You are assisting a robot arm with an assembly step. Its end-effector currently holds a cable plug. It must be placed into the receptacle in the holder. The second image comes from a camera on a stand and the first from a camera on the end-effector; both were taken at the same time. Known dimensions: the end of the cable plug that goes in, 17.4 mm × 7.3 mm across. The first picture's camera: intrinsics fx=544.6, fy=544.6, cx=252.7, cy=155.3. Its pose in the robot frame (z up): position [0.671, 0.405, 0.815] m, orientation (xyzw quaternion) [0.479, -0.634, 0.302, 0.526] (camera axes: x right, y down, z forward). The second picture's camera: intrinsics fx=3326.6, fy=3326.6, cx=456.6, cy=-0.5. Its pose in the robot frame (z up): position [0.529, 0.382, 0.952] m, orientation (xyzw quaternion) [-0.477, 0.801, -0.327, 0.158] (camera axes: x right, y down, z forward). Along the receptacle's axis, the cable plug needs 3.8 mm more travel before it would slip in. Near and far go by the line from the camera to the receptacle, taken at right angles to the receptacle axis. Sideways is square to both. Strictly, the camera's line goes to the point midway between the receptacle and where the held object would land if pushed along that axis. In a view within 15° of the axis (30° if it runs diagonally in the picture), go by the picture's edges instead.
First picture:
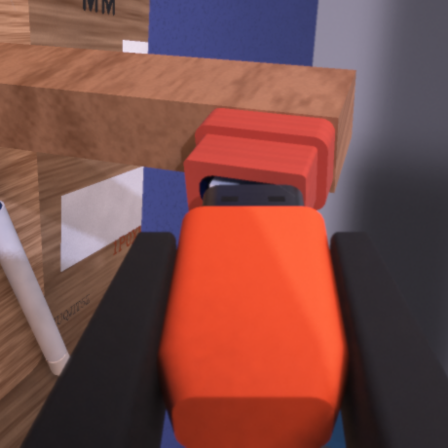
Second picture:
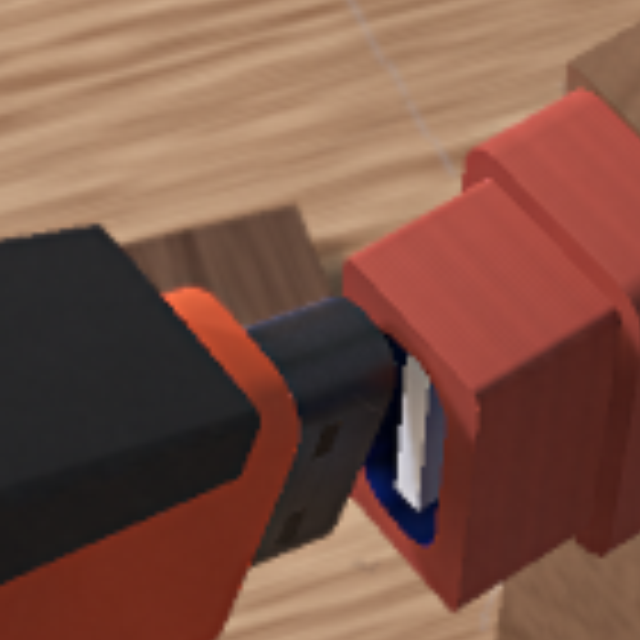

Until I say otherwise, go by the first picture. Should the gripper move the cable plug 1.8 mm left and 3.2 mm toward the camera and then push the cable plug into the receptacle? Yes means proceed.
No. That move goes the wrong way. Tilt the cable plug's tail end 15° left and 7° away from the camera, pivoting on its tip. Move the cable plug 1.8 mm left and 3.2 mm away from the camera. Then push it straight in.
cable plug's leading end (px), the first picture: (253, 201)
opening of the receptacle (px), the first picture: (244, 197)
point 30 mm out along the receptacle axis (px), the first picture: (178, 315)
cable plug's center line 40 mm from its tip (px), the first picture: (253, 408)
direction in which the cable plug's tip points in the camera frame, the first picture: [0.00, -0.50, 0.86]
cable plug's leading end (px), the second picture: (330, 418)
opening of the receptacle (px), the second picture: (401, 440)
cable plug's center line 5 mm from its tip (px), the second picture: (265, 443)
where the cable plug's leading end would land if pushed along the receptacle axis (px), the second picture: (382, 387)
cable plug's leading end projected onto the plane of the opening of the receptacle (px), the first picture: (259, 189)

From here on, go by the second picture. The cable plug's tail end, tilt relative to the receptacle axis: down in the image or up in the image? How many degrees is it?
up, 8°

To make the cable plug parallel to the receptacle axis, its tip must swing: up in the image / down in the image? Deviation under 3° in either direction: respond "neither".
up
